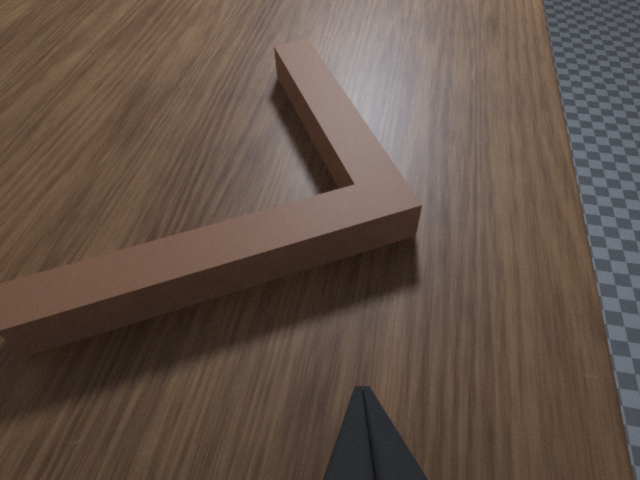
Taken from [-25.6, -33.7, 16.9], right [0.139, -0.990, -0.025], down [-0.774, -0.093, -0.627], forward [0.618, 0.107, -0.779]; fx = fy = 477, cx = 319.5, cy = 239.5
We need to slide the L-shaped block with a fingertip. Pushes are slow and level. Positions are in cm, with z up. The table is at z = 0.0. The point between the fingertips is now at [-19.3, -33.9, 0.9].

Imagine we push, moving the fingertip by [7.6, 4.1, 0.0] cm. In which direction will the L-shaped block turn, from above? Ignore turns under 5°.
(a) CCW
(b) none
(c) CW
b

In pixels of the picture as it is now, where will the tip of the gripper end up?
[286, 216]

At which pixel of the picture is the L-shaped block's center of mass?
[276, 187]

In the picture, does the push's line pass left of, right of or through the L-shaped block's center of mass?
Through it
